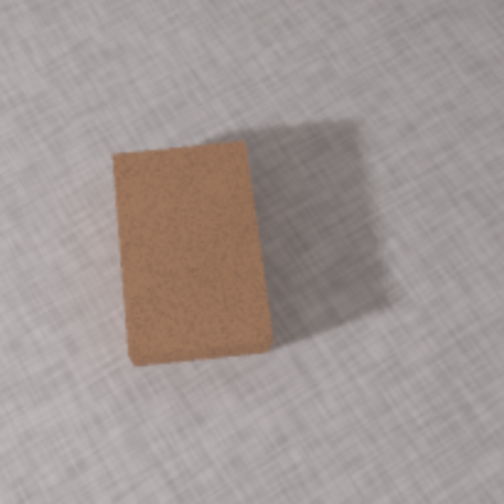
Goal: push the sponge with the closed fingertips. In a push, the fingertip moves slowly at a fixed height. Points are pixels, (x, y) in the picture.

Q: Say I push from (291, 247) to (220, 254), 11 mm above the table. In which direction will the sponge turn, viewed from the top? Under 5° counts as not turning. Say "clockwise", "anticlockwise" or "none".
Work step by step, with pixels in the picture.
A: In the picture, it goes mostly left.
The center of mass is at (189, 253).
The push's line passes through the center of mass.
Pushing left, through the center of mass, slides it with almost no turn.
Answer: none
